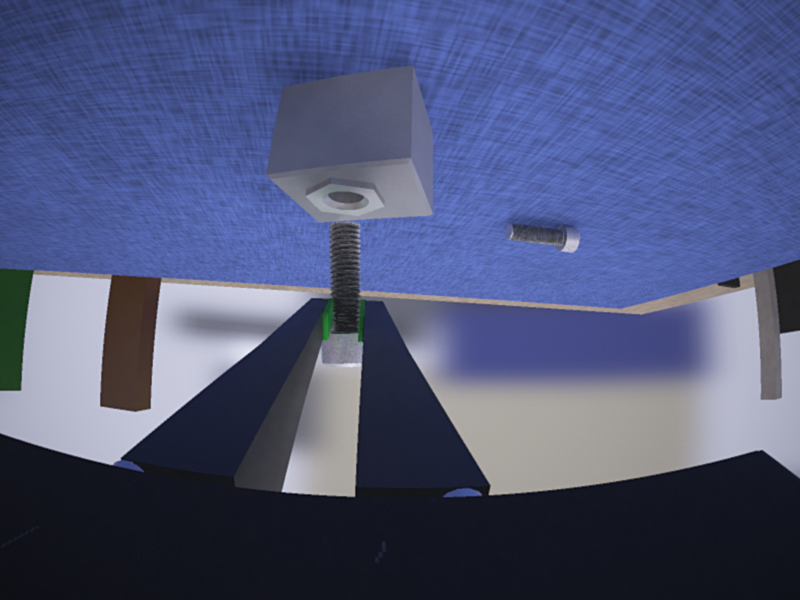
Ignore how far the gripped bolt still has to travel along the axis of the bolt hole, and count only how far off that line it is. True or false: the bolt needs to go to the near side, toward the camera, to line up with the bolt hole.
True

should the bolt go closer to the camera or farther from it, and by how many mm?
closer to the camera, 5 mm

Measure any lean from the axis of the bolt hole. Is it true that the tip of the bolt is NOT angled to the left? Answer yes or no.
no

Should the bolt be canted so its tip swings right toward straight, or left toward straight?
Right

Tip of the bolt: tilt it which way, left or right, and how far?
4.4° to the right

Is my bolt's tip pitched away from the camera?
No.

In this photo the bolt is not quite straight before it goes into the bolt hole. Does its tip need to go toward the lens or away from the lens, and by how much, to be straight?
Away from the lens, 5.0°

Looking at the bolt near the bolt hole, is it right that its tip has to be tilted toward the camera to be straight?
No
